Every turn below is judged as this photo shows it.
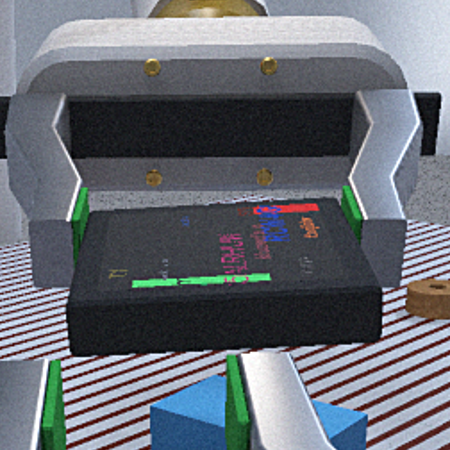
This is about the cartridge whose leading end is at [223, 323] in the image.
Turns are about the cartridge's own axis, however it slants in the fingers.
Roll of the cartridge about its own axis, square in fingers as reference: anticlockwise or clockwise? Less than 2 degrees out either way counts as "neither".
Anticlockwise
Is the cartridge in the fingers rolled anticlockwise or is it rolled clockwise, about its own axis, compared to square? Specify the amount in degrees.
Anticlockwise, 3 degrees
